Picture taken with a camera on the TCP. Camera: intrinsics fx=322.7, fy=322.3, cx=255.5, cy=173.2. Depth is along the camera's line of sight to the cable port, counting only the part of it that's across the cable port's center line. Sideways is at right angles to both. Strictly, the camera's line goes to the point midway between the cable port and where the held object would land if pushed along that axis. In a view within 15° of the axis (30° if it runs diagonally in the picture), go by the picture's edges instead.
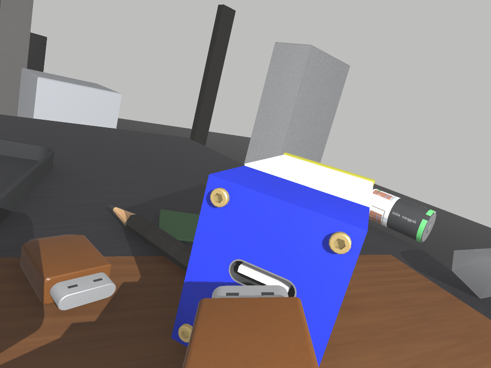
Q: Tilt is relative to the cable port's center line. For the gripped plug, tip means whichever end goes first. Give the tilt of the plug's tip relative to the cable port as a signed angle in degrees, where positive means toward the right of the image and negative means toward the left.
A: -21°
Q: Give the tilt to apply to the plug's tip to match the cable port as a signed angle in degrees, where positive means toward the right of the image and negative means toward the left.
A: +21°
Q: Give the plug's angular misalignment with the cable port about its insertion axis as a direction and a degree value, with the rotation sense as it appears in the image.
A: anticlockwise 15 deg
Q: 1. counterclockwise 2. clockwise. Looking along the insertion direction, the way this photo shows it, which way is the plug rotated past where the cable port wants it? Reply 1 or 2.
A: 1
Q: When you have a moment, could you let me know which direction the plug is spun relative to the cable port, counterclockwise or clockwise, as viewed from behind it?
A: Counterclockwise
